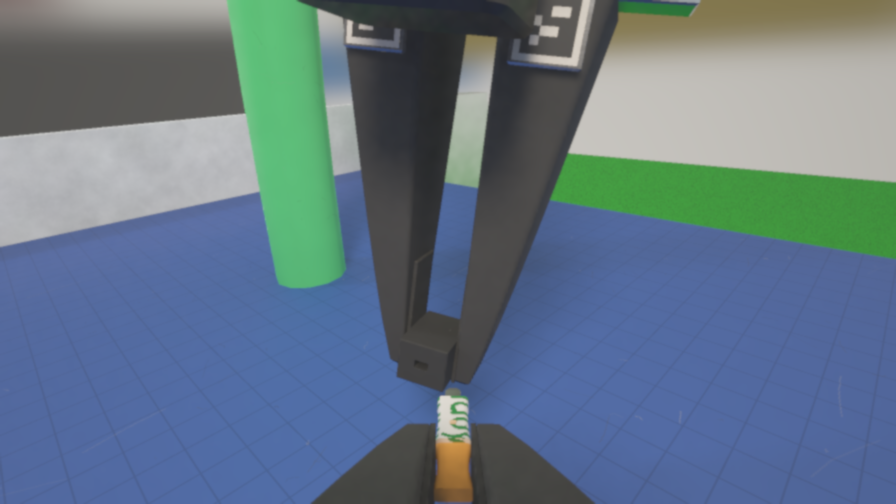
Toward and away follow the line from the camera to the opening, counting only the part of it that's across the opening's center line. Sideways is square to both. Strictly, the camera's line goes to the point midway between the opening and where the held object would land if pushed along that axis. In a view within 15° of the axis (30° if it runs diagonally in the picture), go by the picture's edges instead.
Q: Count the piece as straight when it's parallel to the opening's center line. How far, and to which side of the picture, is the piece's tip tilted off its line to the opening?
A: 16.4° to the left
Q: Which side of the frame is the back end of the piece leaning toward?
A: Right
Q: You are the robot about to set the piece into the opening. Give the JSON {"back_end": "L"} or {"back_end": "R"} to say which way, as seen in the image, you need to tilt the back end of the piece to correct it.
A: {"back_end": "L"}
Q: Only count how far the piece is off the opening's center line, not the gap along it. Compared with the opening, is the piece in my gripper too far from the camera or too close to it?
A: It's too close to the camera.
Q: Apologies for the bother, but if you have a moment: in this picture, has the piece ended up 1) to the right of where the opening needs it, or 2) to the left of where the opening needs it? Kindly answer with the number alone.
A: 1
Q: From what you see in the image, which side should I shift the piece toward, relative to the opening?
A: The left
